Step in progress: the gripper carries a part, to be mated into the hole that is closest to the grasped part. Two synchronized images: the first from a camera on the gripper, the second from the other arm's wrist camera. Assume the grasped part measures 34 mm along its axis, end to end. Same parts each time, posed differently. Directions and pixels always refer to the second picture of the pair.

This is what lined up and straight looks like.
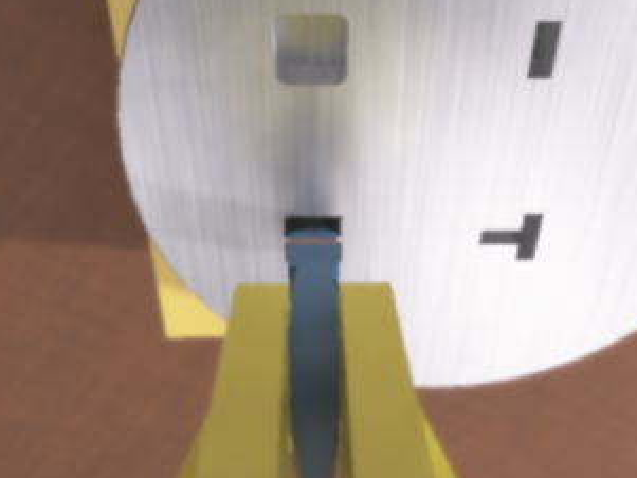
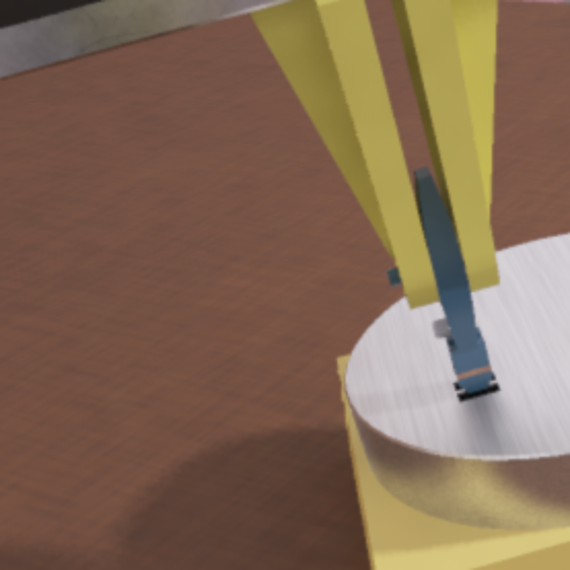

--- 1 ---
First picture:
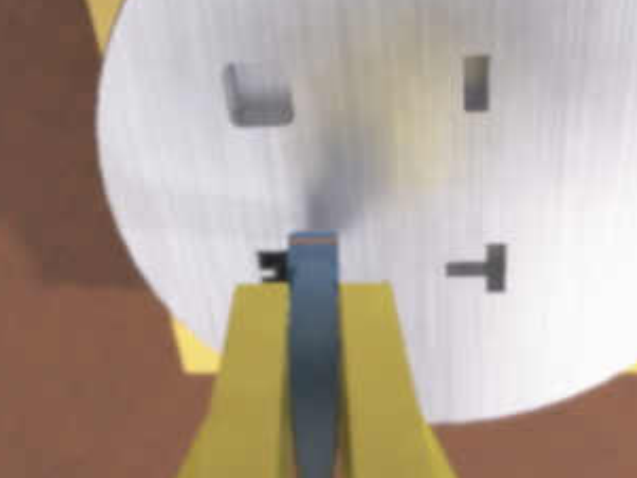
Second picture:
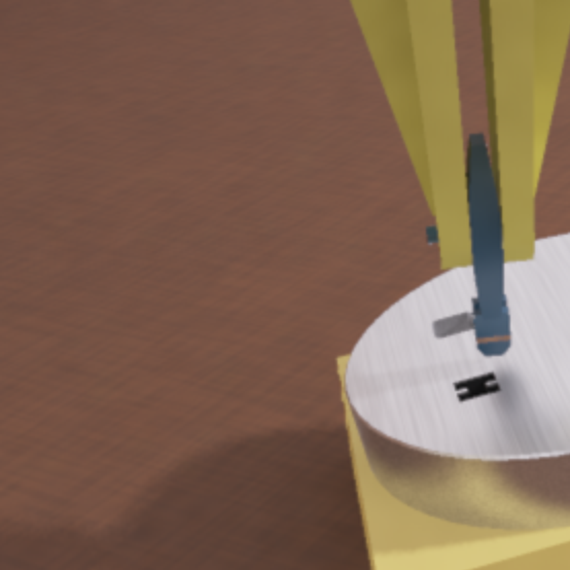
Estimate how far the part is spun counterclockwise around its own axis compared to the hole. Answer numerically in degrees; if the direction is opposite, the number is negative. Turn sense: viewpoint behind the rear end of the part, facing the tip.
-6
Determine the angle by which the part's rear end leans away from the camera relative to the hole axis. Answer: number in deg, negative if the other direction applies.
-5
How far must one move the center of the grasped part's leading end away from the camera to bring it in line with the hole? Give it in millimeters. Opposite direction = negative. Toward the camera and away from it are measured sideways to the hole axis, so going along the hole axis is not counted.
-6.3
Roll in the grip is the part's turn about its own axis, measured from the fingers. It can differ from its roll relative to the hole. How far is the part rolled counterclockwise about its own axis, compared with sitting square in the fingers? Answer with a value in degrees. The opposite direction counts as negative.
0

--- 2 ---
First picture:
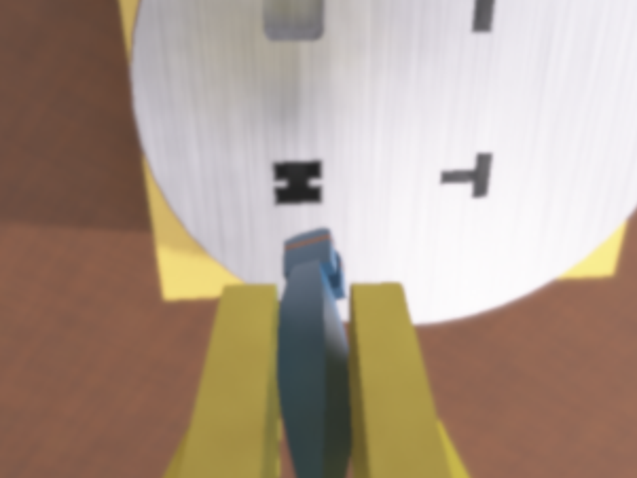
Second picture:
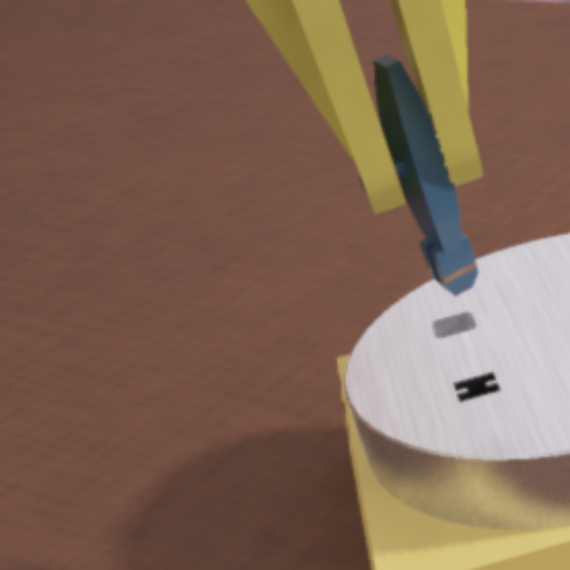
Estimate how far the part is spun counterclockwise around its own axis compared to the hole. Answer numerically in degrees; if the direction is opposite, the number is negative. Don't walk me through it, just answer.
18
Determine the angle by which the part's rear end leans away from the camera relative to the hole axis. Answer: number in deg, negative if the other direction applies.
-5
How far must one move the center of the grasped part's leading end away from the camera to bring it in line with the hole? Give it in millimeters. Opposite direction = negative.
-0.9
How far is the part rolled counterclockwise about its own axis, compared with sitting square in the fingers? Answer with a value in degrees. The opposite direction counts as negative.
18
